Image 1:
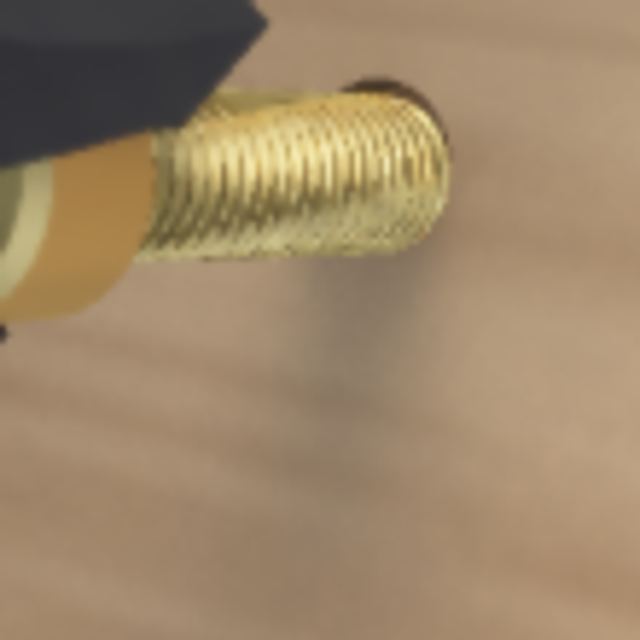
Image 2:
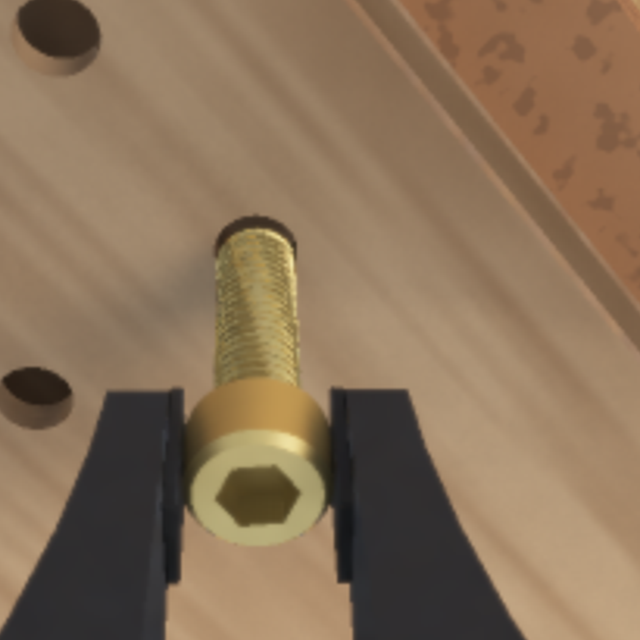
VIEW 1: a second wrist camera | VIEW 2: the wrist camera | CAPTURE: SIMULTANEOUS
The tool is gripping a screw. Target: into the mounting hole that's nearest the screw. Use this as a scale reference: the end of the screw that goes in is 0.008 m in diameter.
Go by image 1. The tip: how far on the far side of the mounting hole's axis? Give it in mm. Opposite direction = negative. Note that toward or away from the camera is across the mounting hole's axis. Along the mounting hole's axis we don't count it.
-0.6
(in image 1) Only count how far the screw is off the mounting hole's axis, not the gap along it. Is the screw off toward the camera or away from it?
toward
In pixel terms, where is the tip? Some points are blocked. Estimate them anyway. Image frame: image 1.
(385, 174)
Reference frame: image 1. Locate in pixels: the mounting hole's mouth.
(376, 163)
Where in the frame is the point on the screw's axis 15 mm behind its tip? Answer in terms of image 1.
(209, 173)
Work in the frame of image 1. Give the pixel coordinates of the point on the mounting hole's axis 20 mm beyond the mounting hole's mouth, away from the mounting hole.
(135, 160)
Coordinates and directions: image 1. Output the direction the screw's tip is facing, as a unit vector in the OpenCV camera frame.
[0.64, 0.01, 0.77]
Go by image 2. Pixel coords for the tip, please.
(256, 258)
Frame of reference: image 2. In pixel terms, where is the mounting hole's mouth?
(255, 251)
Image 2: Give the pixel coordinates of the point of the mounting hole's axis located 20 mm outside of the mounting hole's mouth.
(256, 372)
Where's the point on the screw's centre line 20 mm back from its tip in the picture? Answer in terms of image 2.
(257, 381)
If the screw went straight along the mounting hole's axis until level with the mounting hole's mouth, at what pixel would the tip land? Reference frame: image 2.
(256, 258)
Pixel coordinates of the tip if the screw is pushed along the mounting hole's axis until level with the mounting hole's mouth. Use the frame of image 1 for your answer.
(386, 174)
